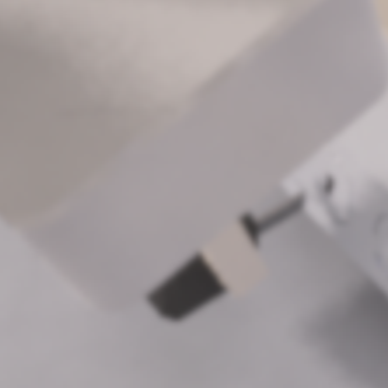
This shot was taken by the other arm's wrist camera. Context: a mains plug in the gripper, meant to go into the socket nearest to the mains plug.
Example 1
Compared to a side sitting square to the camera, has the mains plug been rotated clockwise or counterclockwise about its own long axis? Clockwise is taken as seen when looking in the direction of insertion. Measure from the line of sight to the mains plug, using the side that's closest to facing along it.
counterclockwise
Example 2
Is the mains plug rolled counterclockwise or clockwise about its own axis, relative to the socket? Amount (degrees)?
Can't tell exactly from this view: somewhere between 24.0° clockwise and 7.0° counterclockwise. I'd look again from closer, or from another side.
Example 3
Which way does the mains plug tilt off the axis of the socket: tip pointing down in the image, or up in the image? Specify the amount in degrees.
0.0°
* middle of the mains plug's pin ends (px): (289, 182)
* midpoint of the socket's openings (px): (314, 168)
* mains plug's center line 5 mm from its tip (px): (273, 191)
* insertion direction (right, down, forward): [0.83, -0.48, 0.28]
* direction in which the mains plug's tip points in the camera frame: [0.83, -0.48, 0.28]
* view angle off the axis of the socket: 64.7°
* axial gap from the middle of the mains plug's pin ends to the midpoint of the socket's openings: 8.4 mm
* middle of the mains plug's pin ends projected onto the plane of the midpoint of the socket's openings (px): (314, 167)
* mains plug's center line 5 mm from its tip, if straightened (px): (273, 191)
